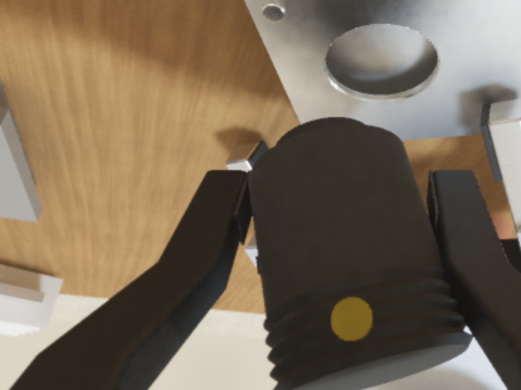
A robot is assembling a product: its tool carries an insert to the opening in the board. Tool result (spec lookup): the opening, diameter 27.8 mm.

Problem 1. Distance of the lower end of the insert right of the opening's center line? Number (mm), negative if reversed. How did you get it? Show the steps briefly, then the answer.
Tip at (323, 147), opening at (381, 67)
Gap along the axis ≈ 16.9 mm
Pushed straight in, it lands at (327, 92)
Its miss has a component of 53.7 px left
Scale that way ≈ 3.94 px/mm
Offset = 53.7 / 3.94 = 13.6 mm
Final answer: -13.6

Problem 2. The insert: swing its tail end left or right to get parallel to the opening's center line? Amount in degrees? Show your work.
Tip at (323, 147)
50 mm back along its center line: (374, 362)
If it were straight, that would be at (309, 371)
The difference has a component of 64.1 px right
At about 5.25 px/mm, that's 64.1 / 5.25 = 12.2 mm
Its tail end leans asin(12.2 / 50) = 14° that way, so its tip points left
Final answer: Left, 14 degrees

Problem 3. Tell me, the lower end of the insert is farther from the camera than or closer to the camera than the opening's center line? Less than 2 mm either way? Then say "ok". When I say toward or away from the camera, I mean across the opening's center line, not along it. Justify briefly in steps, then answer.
Tip at (323, 147), opening at (381, 67)
Gap along the axis ≈ 16.9 mm
Pushed straight in, it lands at (327, 92)
Its miss has a component of 27.3 px farther from the camera
Scale that way ≈ 2.53 px/mm
Offset = 27.3 / 2.53 = 10.8 mm
Final answer: Farther

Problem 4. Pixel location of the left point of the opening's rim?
(325, 65)

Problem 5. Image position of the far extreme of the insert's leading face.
(325, 172)

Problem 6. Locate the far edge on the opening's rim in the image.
(378, 101)

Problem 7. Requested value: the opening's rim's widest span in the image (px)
113 px

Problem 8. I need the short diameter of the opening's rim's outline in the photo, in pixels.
75 px

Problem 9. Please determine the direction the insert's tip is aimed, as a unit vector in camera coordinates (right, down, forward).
[-0.24, -0.82, 0.52]

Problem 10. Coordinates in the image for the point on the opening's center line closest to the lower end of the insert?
(382, 123)
